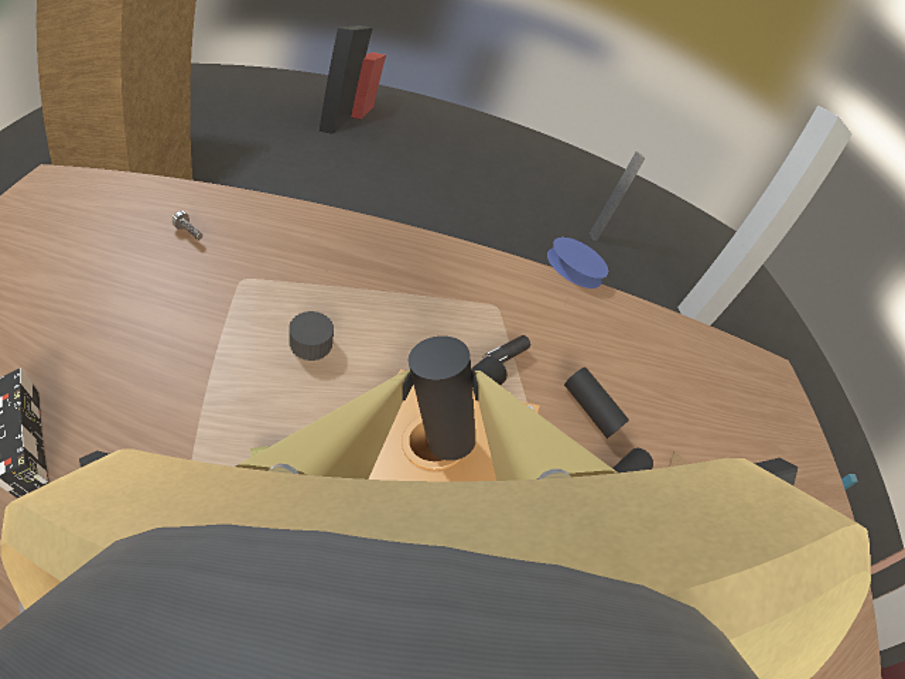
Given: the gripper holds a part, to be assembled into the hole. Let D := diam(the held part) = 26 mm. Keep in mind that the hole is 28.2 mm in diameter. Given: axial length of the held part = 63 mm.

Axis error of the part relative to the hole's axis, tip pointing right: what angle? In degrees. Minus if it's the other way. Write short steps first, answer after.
Tip at (451, 439)
50 mm back along its center line: (442, 376)
If it were straight, that would be at (452, 376)
The difference has a component of 10.0 px left
At about 2.28 px/mm, that's 10.0 / 2.28 = 4.4 mm
Its back end leans asin(4.4 / 50) = 5° that way, so its tip points right
=> 5
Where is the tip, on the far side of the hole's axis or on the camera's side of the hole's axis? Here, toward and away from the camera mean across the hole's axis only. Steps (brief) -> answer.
Tip at (451, 439), hole at (434, 439)
Gap along the axis ≈ 5.0 mm
Pushed straight in, it lands at (451, 444)
Its miss has a component of 5.6 px towards the camera
Scale that way ≈ 1.51 px/mm
Offset = 5.6 / 1.51 = 3.7 mm
=> Camera's side
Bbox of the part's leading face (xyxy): [427, 420, 476, 460]
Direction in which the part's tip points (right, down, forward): [0.08, 0.74, 0.66]
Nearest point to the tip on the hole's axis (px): (434, 434)
